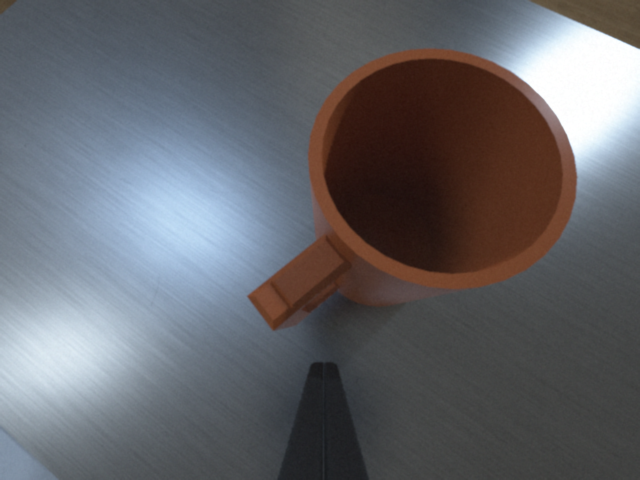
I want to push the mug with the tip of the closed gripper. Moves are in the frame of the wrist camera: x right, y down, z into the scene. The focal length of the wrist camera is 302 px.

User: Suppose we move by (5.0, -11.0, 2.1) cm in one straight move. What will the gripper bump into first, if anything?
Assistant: The mug

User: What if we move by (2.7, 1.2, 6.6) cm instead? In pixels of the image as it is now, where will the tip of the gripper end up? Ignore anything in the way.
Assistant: (374, 337)

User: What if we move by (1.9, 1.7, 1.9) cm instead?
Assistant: (375, 394)
